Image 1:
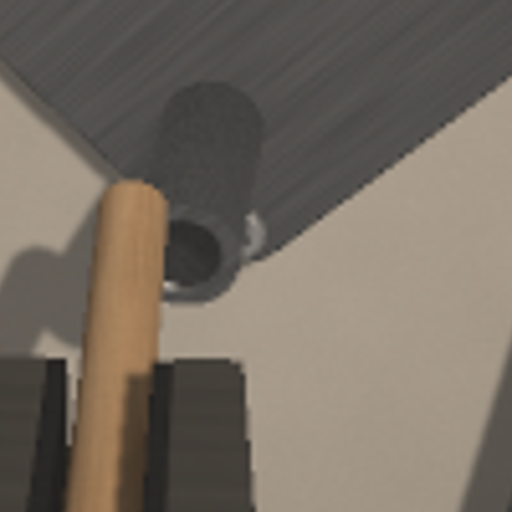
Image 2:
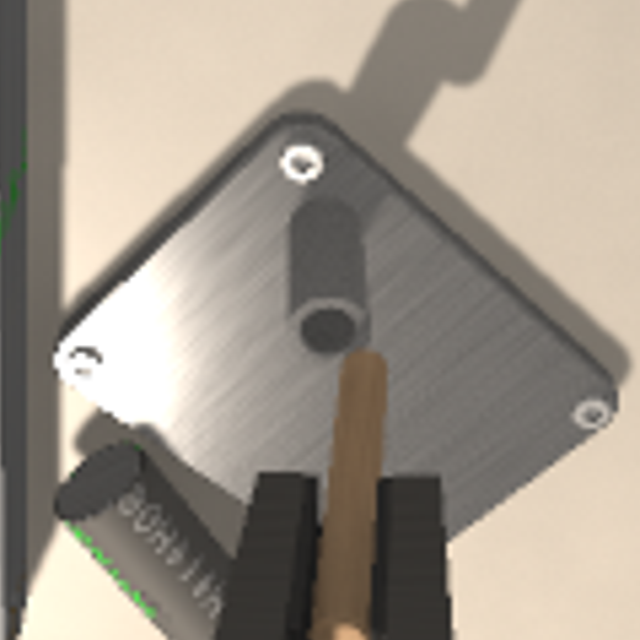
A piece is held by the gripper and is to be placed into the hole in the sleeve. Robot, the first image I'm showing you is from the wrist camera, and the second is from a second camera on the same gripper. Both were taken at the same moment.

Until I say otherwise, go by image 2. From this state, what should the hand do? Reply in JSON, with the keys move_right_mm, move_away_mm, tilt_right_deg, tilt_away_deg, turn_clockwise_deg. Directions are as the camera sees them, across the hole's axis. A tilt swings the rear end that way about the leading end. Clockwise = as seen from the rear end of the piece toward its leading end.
{"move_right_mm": -4.7, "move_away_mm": -5.7, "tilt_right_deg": 5, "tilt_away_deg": 3, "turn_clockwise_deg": 0}
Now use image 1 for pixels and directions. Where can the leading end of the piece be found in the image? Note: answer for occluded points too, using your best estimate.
(132,205)
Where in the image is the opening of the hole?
(182,256)
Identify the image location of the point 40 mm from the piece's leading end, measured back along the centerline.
(108,479)
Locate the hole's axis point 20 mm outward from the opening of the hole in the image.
(156,371)
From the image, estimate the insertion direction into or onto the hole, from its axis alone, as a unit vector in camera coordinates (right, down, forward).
[0.11, -0.52, 0.85]
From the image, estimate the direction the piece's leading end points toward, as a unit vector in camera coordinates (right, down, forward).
[0.02, -0.57, 0.82]
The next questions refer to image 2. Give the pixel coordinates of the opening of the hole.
(329,332)
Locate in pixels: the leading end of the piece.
(364,366)
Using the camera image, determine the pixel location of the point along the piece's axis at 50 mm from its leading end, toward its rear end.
(342,617)
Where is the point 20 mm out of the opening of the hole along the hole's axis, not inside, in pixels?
(332,424)
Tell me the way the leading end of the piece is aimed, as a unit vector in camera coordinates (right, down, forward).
[0.02, -0.57, 0.82]
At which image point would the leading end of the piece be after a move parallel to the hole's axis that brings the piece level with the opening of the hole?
(364,364)
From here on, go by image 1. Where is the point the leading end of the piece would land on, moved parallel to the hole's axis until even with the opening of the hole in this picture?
(133,203)
